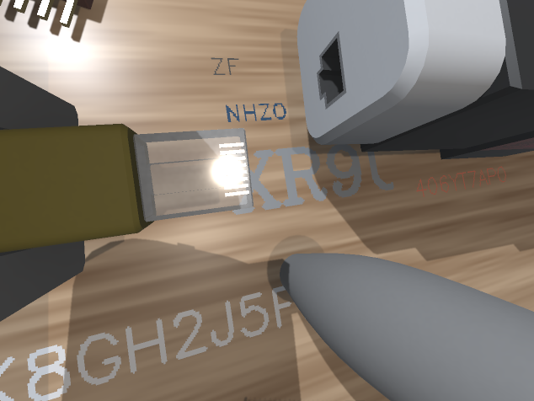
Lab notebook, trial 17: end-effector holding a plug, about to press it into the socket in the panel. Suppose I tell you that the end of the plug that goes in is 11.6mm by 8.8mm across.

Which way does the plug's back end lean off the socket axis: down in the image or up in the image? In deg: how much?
down, 3°

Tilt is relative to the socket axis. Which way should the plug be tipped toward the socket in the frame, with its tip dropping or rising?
dropping

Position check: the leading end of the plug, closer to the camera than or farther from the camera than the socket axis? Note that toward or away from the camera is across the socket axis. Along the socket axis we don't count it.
closer

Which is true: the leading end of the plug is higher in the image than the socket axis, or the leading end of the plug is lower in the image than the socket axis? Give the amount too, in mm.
lower, 17.7 mm

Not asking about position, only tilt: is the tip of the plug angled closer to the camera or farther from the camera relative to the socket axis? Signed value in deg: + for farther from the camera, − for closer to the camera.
-2

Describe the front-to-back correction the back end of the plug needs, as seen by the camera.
Leaning toward the camera

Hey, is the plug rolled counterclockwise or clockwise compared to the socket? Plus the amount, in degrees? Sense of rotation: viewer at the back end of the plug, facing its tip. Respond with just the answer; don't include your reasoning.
clockwise, 7°

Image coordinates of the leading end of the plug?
(246,169)

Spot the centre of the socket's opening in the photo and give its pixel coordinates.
(331,72)

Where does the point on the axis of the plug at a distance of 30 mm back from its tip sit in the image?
(20,191)

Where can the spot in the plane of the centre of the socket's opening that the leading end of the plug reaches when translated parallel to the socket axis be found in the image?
(378,162)

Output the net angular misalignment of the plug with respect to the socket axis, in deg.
4°
